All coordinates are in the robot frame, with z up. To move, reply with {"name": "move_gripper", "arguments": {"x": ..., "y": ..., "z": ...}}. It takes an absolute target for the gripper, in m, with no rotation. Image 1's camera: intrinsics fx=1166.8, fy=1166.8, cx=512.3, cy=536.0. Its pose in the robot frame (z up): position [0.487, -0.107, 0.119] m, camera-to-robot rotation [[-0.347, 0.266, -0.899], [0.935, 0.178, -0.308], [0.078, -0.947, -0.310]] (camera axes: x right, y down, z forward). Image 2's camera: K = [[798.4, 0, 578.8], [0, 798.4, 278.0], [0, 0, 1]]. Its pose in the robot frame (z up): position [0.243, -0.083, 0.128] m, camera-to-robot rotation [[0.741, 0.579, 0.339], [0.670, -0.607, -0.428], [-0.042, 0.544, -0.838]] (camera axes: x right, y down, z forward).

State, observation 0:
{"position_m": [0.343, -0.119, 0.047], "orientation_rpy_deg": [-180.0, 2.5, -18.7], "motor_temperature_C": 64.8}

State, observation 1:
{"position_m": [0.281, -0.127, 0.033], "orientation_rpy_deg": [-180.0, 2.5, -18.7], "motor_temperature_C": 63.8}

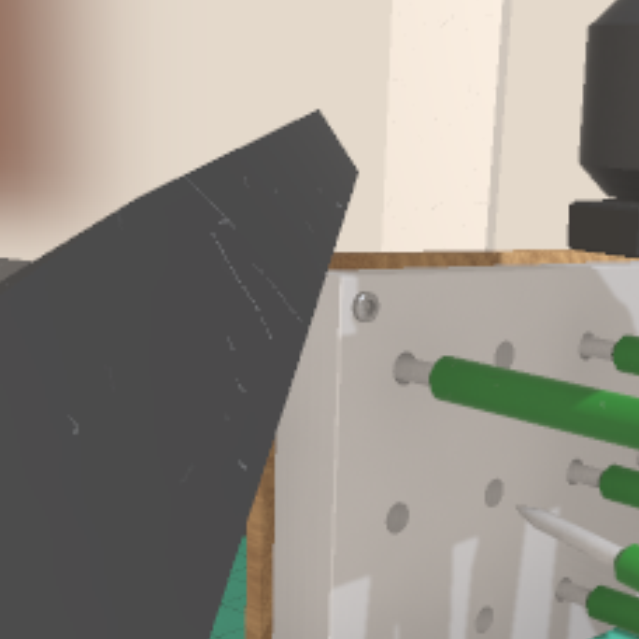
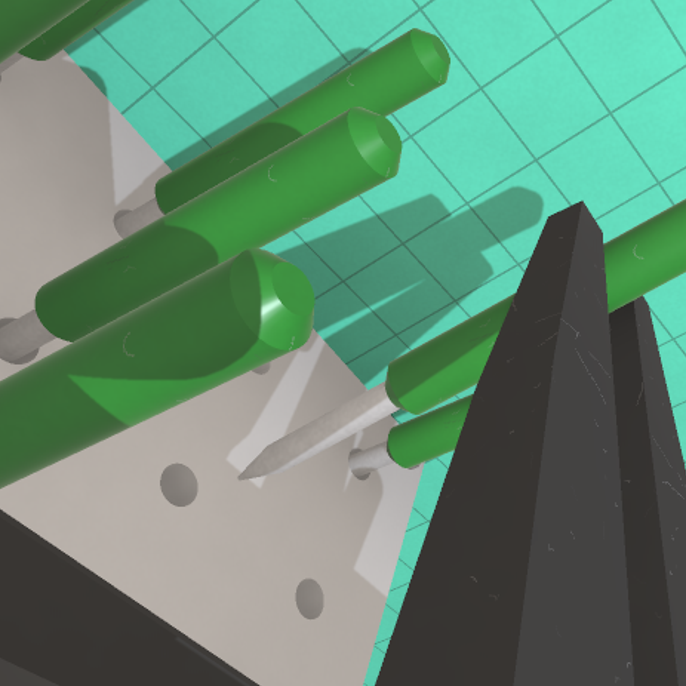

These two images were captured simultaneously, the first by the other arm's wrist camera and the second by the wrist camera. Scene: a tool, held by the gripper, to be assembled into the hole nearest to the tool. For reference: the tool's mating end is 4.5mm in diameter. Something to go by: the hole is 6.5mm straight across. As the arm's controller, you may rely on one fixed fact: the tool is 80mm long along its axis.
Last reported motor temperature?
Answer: 63.8 C

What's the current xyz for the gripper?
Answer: [0.281, -0.127, 0.033]
